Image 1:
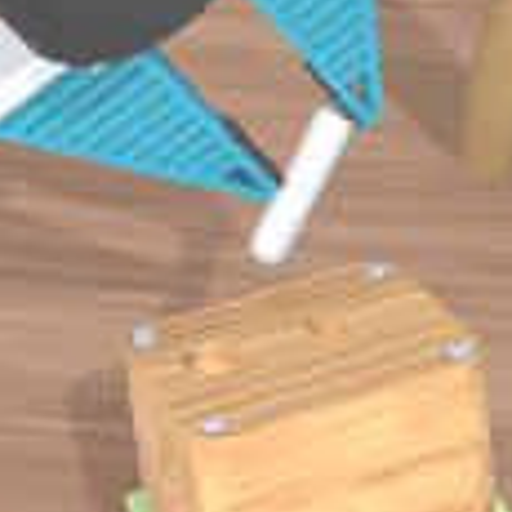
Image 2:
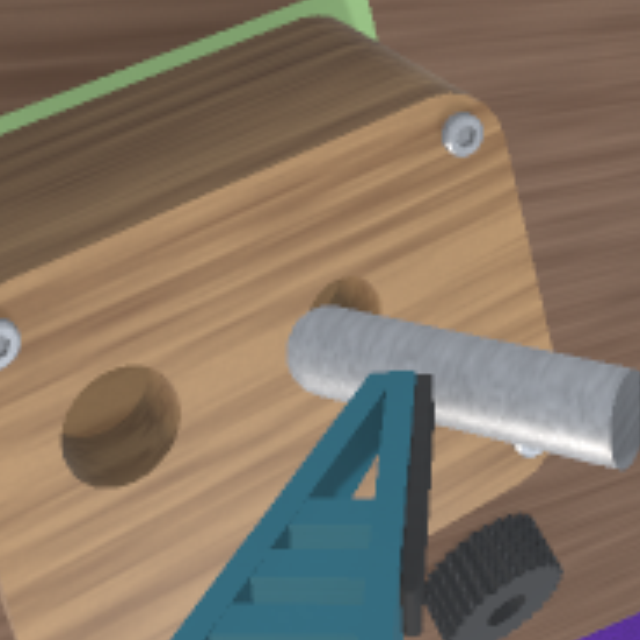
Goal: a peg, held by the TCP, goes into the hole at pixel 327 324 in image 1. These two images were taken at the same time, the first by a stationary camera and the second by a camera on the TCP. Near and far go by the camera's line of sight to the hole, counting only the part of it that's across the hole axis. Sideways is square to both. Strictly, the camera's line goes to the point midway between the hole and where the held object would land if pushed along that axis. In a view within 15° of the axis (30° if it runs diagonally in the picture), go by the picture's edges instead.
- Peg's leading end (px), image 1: x=261, y=260
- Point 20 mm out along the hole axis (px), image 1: x=317, y=241
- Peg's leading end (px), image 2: x=294, y=343
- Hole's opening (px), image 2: x=344, y=317
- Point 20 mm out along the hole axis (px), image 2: x=421, y=394
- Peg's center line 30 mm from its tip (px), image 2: x=558, y=403
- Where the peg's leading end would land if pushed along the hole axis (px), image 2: x=246, y=289
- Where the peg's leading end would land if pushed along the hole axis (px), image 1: x=268, y=320

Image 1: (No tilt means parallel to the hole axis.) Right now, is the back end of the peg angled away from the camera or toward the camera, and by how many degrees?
Away from the camera, 7 degrees

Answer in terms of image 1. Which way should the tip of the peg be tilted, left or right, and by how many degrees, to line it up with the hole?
Right, 32 degrees

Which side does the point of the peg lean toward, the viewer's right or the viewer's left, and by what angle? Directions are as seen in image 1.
The viewer's left, 32°

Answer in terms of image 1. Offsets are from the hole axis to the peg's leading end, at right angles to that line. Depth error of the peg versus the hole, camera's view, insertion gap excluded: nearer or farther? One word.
farther

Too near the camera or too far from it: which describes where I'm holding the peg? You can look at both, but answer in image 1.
Too far from it.

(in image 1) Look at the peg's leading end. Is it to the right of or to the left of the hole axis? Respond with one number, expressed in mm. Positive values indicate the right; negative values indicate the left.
-12.3

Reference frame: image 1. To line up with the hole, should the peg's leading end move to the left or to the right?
Right
